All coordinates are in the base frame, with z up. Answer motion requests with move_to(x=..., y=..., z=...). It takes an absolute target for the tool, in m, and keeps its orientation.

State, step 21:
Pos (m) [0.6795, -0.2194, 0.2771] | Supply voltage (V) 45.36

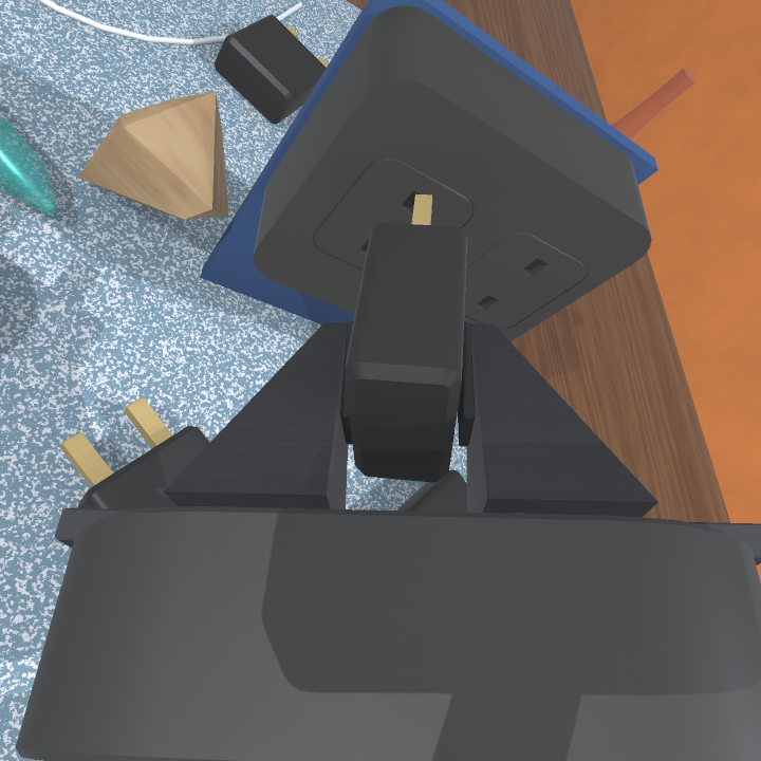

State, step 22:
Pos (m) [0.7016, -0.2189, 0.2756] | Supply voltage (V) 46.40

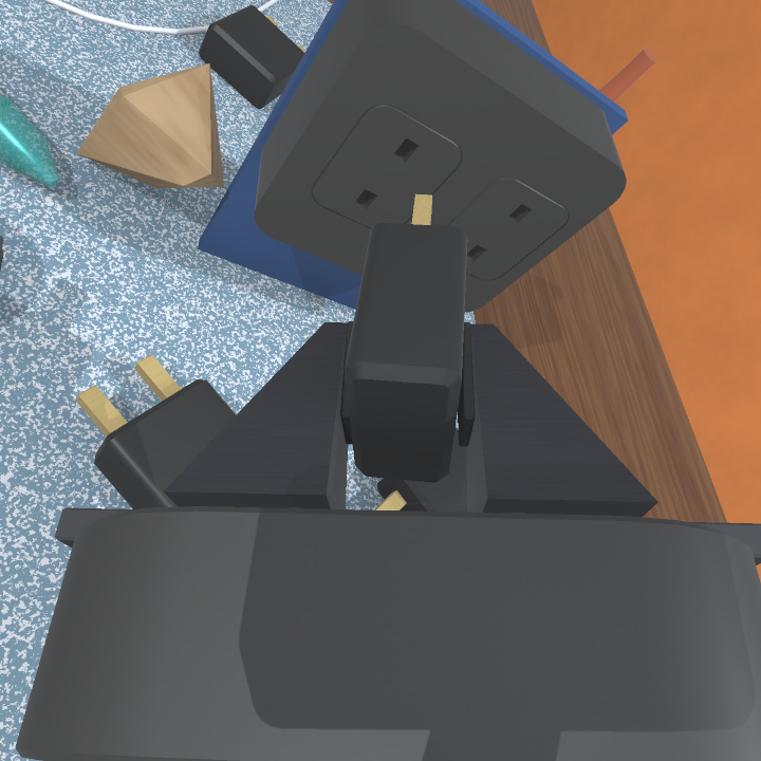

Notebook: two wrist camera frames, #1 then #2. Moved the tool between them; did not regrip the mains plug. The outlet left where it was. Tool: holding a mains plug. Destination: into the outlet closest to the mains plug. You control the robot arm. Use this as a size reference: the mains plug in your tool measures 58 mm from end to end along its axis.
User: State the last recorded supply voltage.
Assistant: 46.40 V

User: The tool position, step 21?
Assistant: [0.6795, -0.2194, 0.2771]
